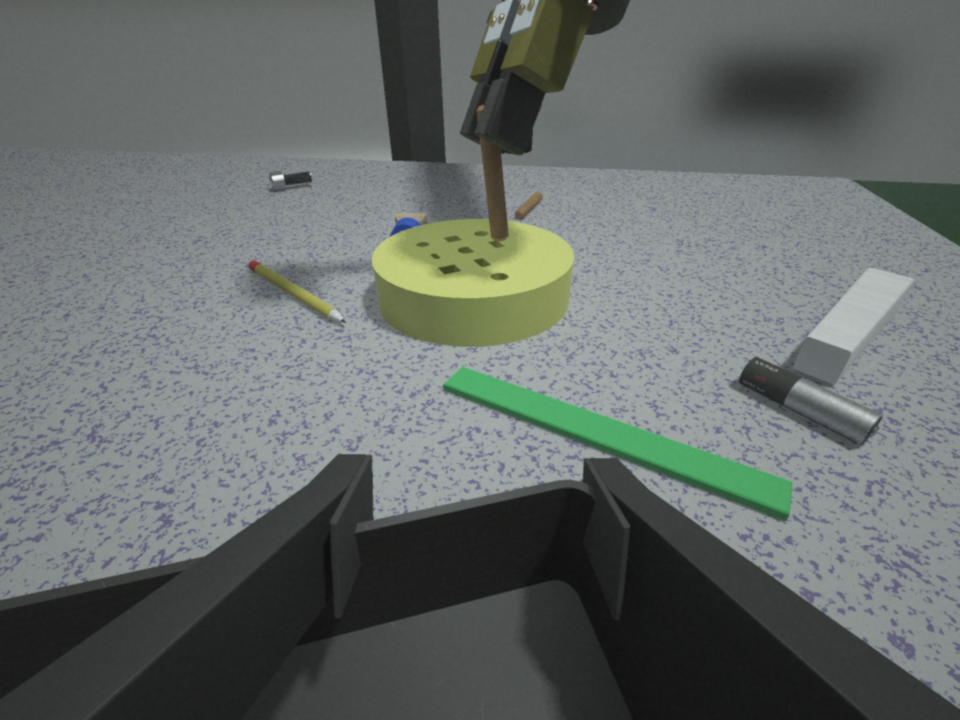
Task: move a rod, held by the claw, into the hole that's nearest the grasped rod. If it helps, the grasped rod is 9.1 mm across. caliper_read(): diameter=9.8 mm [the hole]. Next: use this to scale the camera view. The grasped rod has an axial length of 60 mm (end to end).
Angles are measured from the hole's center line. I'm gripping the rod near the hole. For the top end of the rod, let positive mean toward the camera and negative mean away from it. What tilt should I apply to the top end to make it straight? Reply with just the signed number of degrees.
6
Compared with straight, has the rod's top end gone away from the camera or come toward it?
Away
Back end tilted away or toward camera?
away
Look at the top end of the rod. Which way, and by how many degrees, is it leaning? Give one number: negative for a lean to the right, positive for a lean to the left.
+7°
